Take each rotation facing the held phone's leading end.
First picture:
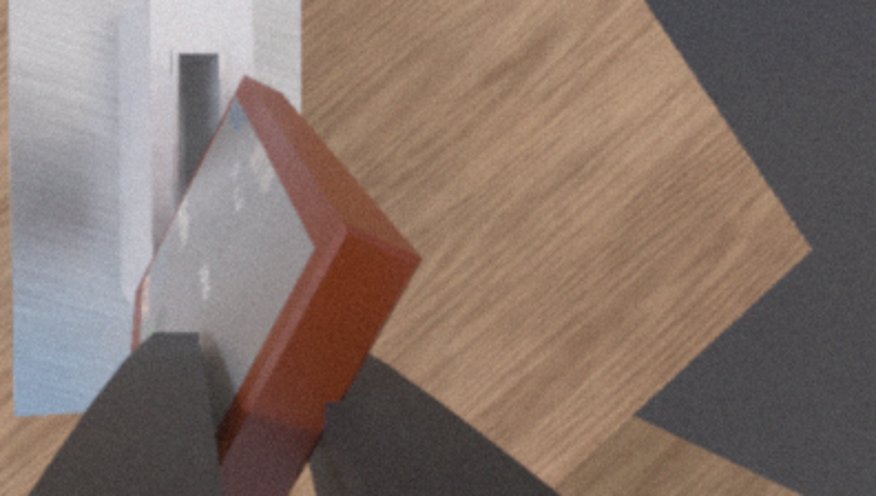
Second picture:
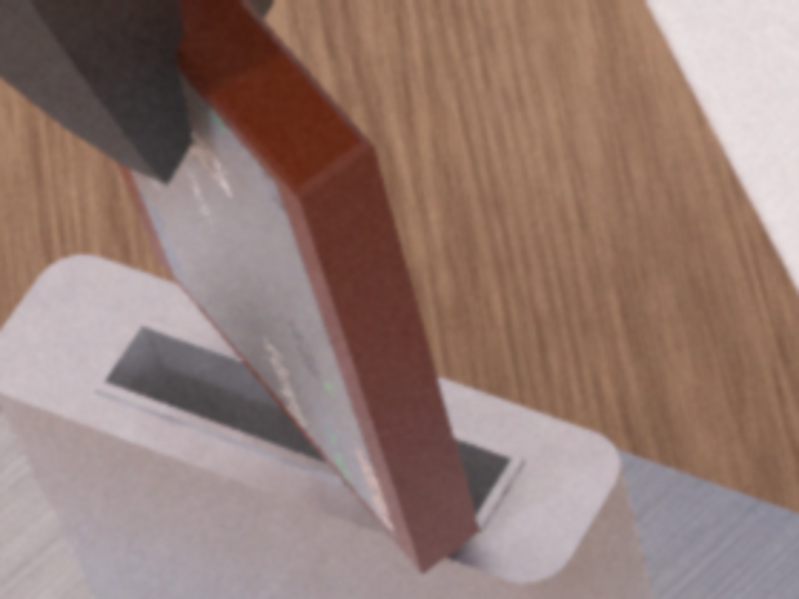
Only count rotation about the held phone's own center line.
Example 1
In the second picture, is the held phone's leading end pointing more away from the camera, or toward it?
Away
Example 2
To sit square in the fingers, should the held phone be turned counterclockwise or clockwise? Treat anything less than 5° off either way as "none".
Clockwise
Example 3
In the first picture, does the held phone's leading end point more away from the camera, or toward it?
Away
